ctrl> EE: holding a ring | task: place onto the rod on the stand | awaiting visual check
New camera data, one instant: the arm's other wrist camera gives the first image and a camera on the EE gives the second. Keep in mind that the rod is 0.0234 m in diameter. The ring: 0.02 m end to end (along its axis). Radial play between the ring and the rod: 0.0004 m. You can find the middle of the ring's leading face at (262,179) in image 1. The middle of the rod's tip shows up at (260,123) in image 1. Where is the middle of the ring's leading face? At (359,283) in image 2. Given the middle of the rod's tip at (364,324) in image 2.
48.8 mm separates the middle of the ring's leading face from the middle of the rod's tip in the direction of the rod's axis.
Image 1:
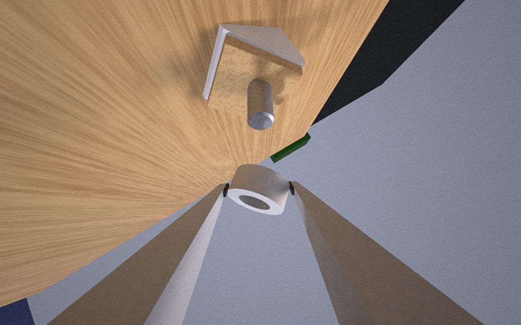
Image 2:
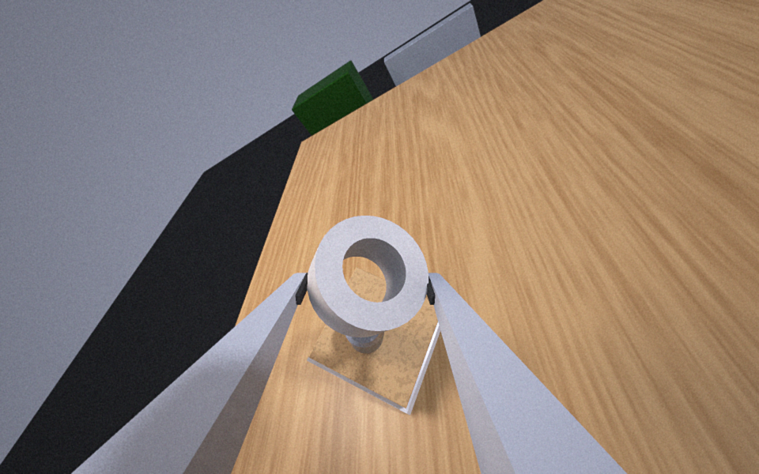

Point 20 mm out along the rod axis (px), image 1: (261,142)
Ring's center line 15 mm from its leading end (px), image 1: (256,196)
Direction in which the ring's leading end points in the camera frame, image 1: [0.32, -0.83, 0.45]
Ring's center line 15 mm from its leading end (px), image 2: (370,272)
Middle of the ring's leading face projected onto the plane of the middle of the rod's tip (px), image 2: (364,310)
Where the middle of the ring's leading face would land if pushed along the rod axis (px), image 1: (261,129)

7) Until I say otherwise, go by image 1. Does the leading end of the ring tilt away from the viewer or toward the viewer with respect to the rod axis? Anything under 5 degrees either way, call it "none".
none

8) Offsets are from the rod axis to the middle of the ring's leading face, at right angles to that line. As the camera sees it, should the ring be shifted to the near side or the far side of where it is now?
the near side

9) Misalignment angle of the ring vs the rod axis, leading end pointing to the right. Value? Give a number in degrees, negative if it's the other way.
+20

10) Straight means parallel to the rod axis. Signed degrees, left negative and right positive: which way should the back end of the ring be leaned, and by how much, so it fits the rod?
+20°
